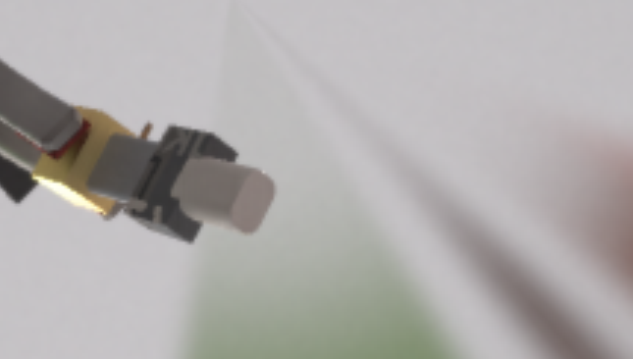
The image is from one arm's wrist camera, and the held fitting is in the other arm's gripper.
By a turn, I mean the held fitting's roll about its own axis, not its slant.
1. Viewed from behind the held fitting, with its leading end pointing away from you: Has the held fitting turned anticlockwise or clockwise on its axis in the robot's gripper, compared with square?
Clockwise
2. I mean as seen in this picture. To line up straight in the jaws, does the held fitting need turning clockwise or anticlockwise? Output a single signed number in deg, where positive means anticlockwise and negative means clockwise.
-13
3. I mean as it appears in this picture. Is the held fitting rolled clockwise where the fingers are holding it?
No
